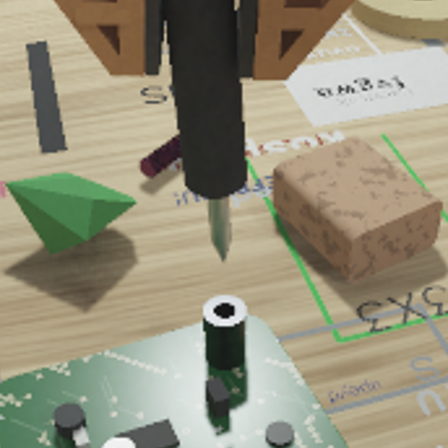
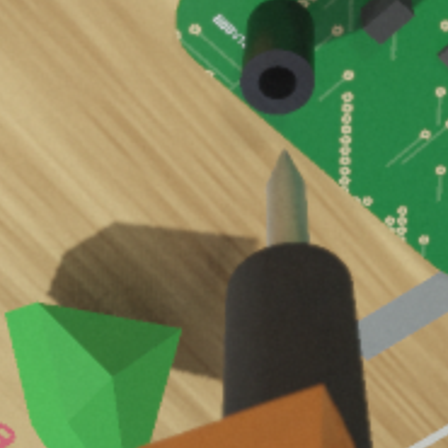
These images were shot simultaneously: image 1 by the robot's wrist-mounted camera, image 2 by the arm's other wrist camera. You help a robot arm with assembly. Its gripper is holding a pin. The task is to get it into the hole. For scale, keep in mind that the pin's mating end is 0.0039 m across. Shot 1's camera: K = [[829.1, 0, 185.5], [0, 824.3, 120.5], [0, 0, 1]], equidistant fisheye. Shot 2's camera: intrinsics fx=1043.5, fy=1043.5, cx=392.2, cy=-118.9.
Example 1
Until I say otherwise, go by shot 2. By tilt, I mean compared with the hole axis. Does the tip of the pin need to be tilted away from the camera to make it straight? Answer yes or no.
yes
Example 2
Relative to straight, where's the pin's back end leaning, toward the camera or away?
It's leaning away from the camera.
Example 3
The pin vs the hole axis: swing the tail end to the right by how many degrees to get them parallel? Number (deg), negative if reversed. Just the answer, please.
-3
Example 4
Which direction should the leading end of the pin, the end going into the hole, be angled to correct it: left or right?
right
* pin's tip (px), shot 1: (223, 261)
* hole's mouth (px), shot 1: (224, 310)
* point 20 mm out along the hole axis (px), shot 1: (223, 233)
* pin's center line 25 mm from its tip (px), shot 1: (213, 153)
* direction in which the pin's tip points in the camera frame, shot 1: [0.09, 0.83, 0.55]
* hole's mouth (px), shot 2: (277, 82)
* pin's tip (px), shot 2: (284, 151)
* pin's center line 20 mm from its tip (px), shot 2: (290, 294)
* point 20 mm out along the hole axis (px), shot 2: (272, 189)
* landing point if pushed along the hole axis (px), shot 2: (286, 79)
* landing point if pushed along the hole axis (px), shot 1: (224, 314)
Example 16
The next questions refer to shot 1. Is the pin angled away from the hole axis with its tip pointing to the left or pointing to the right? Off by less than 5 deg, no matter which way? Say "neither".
neither
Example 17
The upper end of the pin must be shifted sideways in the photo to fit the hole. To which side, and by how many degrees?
Right, 3°
